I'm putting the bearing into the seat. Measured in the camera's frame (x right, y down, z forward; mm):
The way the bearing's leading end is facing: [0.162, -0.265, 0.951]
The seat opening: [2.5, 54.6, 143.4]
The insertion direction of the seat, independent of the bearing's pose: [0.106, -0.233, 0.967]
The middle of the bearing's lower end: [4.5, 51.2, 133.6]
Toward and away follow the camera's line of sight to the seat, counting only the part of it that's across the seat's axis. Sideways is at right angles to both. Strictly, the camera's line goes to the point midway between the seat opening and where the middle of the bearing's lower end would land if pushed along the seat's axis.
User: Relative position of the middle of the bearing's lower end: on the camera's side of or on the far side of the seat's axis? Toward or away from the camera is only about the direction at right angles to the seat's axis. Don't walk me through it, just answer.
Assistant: Camera's side
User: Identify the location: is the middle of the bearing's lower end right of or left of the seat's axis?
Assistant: Right
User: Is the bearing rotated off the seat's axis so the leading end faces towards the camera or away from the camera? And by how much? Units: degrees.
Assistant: Towards, 2°
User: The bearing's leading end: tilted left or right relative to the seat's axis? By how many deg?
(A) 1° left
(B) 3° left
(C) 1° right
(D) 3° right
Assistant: D
